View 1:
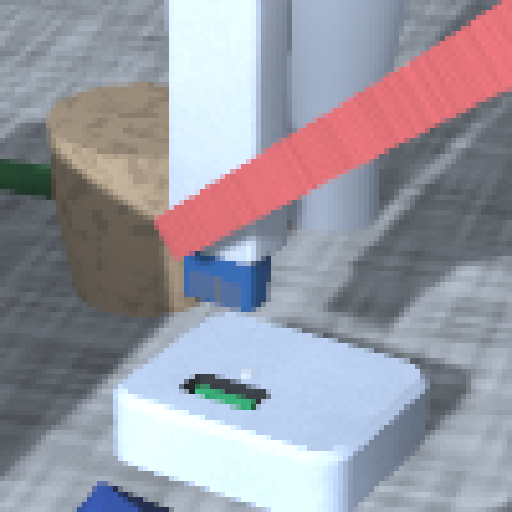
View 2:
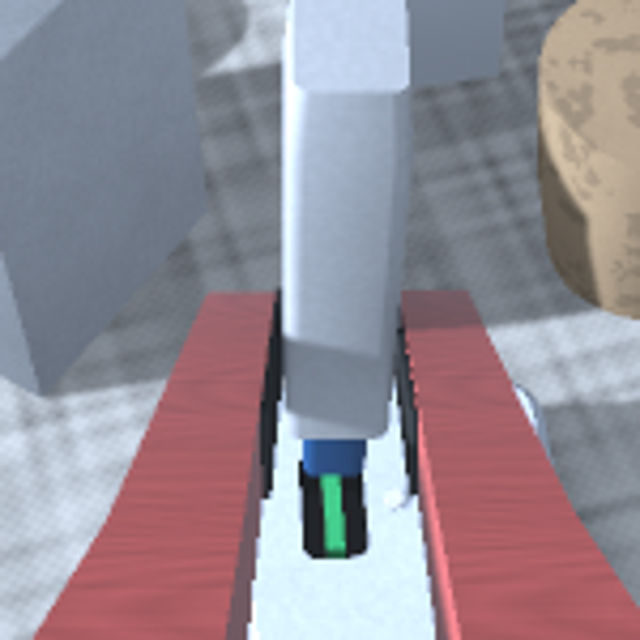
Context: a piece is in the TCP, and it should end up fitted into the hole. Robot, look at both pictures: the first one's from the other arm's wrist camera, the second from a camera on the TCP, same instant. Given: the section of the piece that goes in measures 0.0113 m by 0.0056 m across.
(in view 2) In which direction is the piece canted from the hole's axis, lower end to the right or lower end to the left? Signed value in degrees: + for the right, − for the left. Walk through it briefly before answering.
Lower end at (333, 424)
30 mm back along its center line: (342, 203)
If it were straight, that would be at (328, 209)
The difference has a component of 14.0 px to the right
At about 13.11 px/mm, that's 14.0 / 13.11 = 1.1 mm
Its top leans asin(1.1 / 30) = 2° that way, so its lower end points to the left
Answer: -2

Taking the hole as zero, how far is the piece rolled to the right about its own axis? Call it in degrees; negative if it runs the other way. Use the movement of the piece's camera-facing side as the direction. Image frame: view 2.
-3
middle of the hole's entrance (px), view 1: (225, 390)
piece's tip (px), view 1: (226, 297)
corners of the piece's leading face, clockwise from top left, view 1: (180, 294), (203, 280), (273, 300), (249, 315)
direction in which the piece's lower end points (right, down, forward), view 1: [-0.02, 0.87, 0.49]
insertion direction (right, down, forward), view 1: [-0.01, 0.85, 0.53]
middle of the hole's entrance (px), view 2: (333, 504)
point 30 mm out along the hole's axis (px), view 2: (329, 321)
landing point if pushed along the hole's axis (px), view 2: (334, 503)
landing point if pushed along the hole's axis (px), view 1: (225, 390)

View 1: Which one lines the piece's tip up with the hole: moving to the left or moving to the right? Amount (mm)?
0.1 mm left
